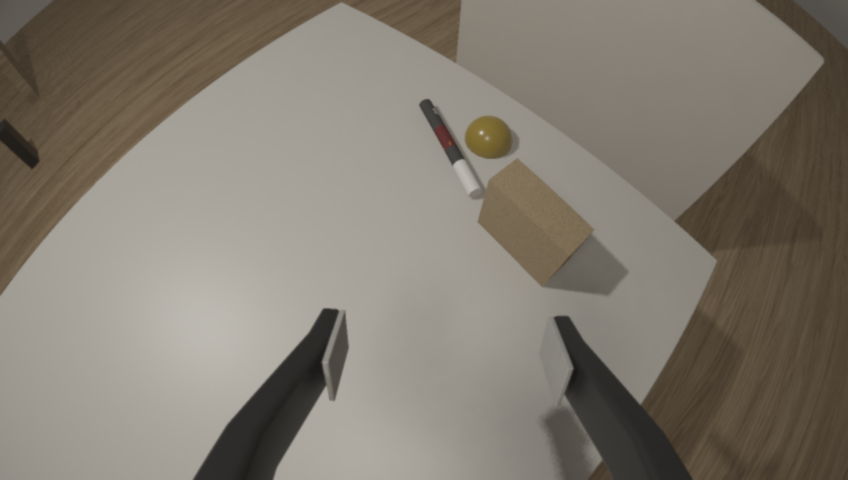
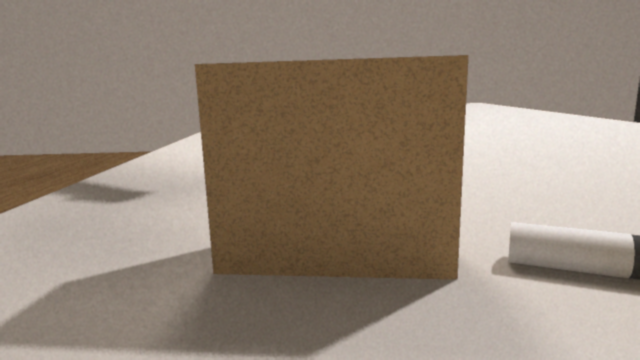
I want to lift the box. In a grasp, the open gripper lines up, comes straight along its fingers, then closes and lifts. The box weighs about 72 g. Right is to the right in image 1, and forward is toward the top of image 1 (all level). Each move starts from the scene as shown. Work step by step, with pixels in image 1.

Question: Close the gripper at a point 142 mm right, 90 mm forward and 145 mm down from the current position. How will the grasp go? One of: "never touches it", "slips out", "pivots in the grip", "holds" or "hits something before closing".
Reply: Open fingertips: (543, 261) and (630, 263)
Their height above the table: 45 mm
Way in: a finger hits the box at (546, 252).
Answer: hits something before closing

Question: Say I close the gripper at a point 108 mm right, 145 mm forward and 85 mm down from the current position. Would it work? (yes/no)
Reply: Open fingertips: (513, 171) and (613, 178)
Their height above the table: 105 mm
Way in: clear.
Between the pads: nothing. They close 21 mm to the side of it.
Answer: no

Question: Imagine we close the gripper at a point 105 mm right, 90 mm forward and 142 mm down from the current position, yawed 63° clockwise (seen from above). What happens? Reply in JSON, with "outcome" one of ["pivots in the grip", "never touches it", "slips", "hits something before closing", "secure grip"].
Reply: Open fingertips: (527, 220) and (576, 305)
Their height above the table: 49 mm
Way in: a finger hits the box at (511, 202).
Answer: {"outcome": "hits something before closing"}
